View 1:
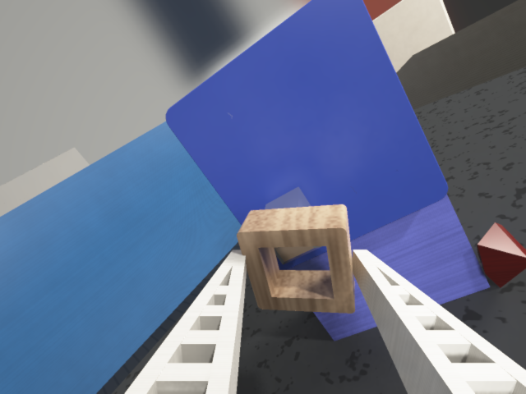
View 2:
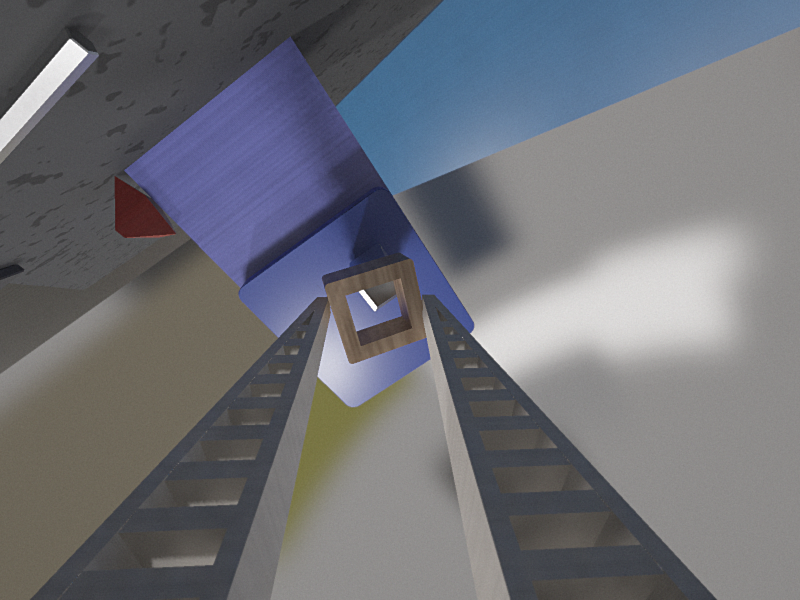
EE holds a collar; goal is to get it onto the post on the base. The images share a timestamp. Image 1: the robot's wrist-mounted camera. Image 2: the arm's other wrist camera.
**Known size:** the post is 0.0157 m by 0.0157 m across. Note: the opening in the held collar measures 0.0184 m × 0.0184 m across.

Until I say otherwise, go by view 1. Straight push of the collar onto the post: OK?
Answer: No. Swing the collar's tail end 8° right and 5° toward the camera, pivoting on its leading end. Turn it 21° counterclockwise, as seen from its tail end. Shift the collar 4 mm left and 2 mm away from the camera. Then guide it straight on.
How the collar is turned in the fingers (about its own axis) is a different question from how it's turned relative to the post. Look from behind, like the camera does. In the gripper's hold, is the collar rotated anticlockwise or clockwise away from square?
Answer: It's rotated anticlockwise by 13 degrees.
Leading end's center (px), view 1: (302, 247)
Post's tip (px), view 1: (290, 242)
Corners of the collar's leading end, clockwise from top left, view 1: (248, 210), (346, 203), (354, 283), (267, 282)
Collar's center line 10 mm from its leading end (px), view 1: (297, 269)
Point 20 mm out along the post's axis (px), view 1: (287, 281)
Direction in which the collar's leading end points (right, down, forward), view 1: [0.25, -0.47, 0.85]
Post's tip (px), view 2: (380, 287)
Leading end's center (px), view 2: (372, 301)
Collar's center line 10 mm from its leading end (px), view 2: (379, 310)
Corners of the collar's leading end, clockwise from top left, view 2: (320, 275), (401, 251), (417, 323), (344, 349)
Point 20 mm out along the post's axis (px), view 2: (388, 310)
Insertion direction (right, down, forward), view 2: [-0.15, -0.39, 0.91]
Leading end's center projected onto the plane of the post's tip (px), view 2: (370, 294)
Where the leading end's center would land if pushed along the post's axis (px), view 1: (302, 236)
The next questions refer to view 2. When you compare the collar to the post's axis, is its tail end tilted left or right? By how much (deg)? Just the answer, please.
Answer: Right, 9°
